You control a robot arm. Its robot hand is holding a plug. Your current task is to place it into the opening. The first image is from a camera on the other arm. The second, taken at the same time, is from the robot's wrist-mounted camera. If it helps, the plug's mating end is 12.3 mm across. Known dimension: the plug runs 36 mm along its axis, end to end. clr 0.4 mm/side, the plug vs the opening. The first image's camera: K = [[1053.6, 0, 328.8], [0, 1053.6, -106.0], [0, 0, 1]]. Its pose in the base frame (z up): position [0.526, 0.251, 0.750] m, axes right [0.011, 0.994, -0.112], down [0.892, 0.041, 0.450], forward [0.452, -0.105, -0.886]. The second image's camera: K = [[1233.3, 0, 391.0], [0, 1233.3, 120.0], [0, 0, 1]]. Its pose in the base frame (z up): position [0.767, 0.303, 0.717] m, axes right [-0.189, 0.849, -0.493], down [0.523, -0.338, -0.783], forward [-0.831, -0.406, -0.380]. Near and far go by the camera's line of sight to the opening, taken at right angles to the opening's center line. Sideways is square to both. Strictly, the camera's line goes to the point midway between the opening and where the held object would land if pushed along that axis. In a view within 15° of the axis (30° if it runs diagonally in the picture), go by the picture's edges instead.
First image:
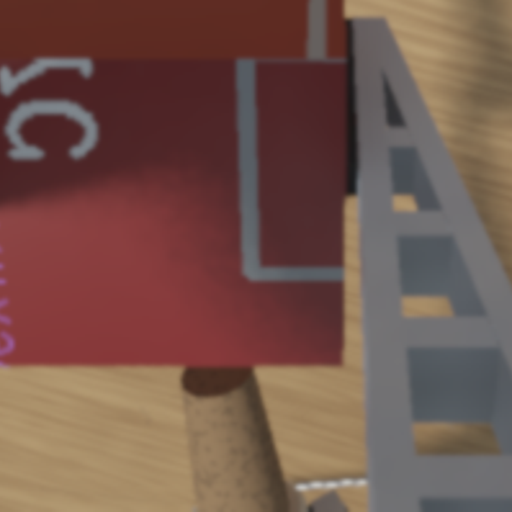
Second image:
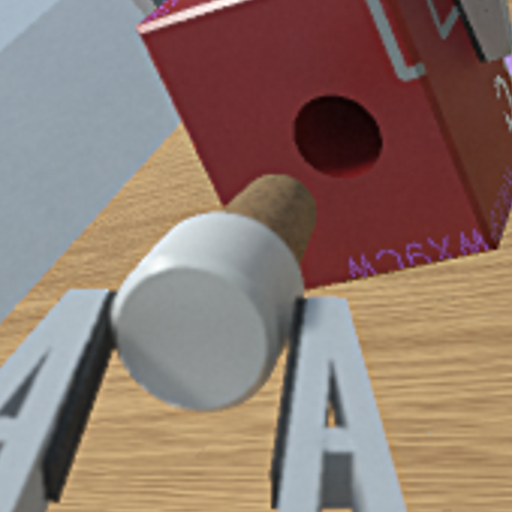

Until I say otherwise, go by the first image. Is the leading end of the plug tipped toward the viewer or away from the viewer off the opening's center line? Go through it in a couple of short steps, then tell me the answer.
Leading end at [216, 372]
20 mm back along its center line: [241, 497]
If it were straight, that would be at [221, 484]
The difference has a component of 17.5 px toward the viewer
At about 6.25 px/mm, that's 17.5 / 6.25 = 2.8 mm
Its rear end leans asin(2.8 / 20) = 8° that way, so its leading end points away from the viewer
Answer: away

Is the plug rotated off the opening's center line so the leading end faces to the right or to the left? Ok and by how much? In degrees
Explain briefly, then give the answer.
Leading end at [216, 372]
20 mm back along its center line: [241, 497]
If it were straight, that would be at [221, 484]
The difference has a component of 19.5 px to the right
At about 7.26 px/mm, that's 19.5 / 7.26 = 2.7 mm
Its rear end leans asin(2.7 / 20) = 8° that way, so its leading end points to the left
Answer: left, 8°

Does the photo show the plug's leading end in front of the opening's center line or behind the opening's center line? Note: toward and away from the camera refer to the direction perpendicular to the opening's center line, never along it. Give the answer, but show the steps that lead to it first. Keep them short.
The first image: leading end at [216, 372], opening at [217, 229]
The second image: leading end at [278, 211], opening at [337, 137]
Let g be the gap along the axis, d the offset away from the first image's camera, and s the offset to the right in the first image
s ≈ -0.8 mm
In the first image it looks 18.3 mm out along the axis: 0.79 g - 0.61 d = 18.3
In the second image it looks 11.8 mm out along the axis: 0.52 g + 0.6 d - 0.6 s = 11.8
Solving: g = 22.6 mm, d = -0.7 mm
Answer: in front

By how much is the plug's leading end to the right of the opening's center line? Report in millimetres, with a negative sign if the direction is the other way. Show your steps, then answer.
Leading end at [216, 372], opening at [217, 229]
Gap along the axis ≈ 22.4 mm
Pushed straight in, it lands at [210, 233]
Its miss has a component of 6.5 px to the left
Scale that way ≈ 7.96 px/mm
Offset = 6.5 / 7.96 = 0.8 mm
Answer: -0.8
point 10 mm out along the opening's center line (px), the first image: [219, 292]
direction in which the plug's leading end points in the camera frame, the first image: [-0.15, -0.96, -0.22]
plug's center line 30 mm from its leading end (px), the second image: [209, 312]
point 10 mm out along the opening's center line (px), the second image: [316, 169]
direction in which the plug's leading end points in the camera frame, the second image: [0.15, -0.28, 0.95]
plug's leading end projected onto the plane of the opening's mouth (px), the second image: [330, 133]
